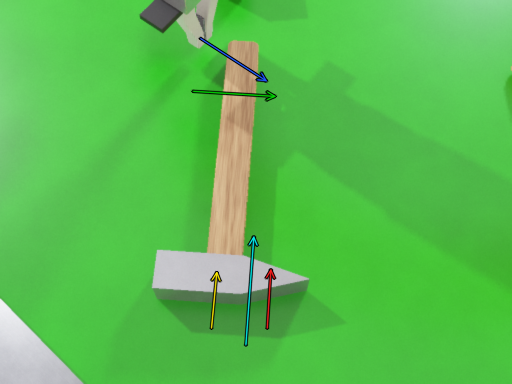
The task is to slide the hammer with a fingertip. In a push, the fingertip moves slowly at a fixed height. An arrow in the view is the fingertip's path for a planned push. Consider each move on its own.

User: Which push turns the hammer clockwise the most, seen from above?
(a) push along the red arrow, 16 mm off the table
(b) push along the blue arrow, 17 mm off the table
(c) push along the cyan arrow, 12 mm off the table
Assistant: (b)
